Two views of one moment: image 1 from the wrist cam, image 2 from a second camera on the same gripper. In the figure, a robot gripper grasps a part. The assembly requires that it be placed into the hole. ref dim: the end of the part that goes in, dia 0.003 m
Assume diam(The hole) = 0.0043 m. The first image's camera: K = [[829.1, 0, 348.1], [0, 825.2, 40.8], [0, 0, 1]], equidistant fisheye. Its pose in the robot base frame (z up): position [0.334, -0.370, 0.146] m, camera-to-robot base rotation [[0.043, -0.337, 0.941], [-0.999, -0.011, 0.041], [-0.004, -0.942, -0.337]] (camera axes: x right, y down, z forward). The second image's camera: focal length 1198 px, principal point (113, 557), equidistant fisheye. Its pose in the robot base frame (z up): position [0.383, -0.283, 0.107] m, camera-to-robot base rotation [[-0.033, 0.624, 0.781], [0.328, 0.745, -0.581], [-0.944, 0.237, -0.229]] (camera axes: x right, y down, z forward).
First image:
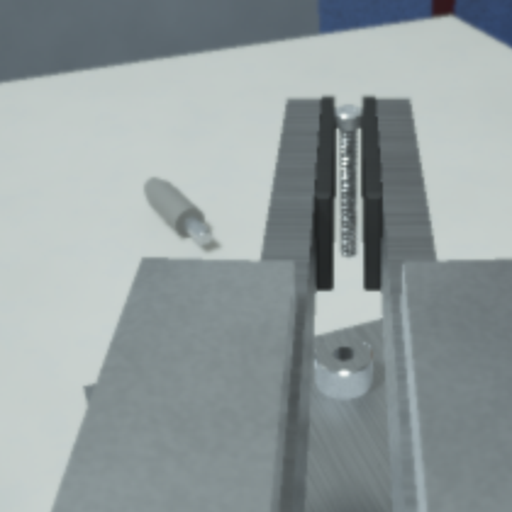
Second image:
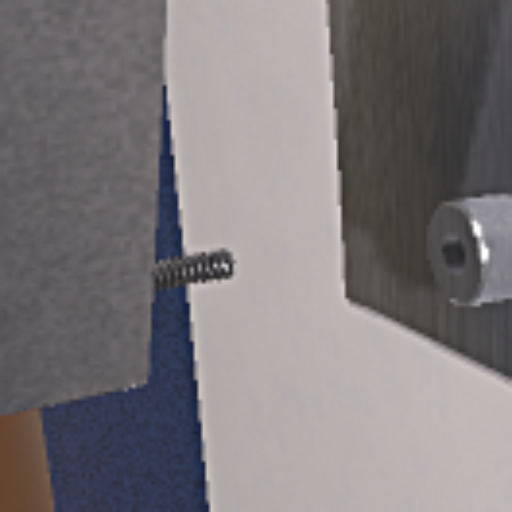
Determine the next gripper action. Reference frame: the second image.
Shift the part 2.8 mm toward the bottom of the picture and 0.9 mm to the far side. Then slide it straight in.
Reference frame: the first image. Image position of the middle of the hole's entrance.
(343, 353)
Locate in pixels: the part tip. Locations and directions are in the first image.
(348, 253)
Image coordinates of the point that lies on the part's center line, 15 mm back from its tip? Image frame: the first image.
(348, 178)
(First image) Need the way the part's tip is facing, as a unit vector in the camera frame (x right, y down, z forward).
[0.00, 0.94, 0.34]
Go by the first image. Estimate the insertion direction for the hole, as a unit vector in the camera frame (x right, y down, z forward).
[0.00, 0.94, 0.34]
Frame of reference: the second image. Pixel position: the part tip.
(229, 263)
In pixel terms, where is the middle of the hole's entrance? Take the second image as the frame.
(453, 254)
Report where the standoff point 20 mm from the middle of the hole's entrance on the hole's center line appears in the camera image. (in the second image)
(282, 282)
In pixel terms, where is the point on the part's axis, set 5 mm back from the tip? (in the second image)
(180, 271)
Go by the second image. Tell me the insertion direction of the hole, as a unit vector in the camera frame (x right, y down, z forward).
[0.94, -0.24, 0.23]
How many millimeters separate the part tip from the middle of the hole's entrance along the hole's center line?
25.5 mm
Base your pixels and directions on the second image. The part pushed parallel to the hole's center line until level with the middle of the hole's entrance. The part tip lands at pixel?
(454, 227)
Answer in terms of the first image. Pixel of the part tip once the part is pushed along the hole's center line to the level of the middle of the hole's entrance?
(349, 363)
